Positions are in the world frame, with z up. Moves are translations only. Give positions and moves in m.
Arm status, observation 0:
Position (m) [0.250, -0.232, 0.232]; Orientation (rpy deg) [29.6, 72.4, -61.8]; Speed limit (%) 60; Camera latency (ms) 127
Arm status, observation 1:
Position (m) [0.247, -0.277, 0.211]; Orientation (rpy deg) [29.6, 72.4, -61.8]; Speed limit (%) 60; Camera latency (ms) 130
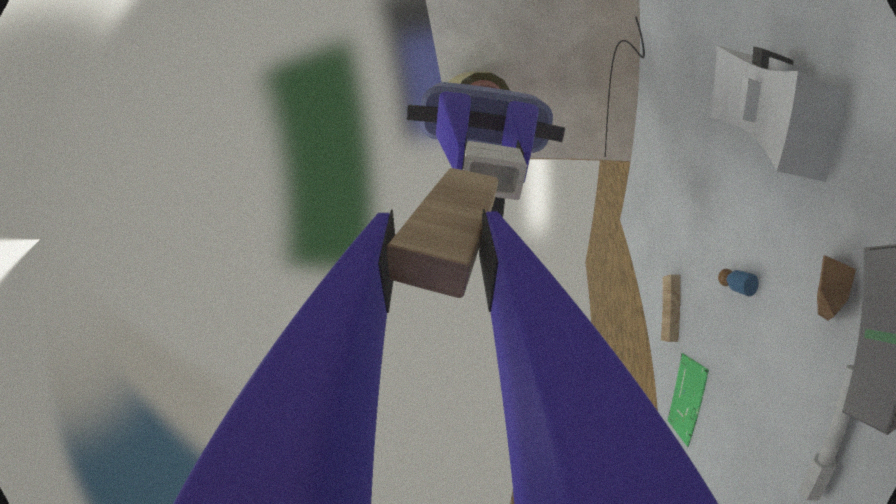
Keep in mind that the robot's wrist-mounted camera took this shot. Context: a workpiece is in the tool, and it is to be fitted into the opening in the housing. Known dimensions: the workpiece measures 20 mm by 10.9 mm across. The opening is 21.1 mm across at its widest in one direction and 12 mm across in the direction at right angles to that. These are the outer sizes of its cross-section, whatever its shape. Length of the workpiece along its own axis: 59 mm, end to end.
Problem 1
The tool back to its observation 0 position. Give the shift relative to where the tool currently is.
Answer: [0.003, 0.045, 0.021]
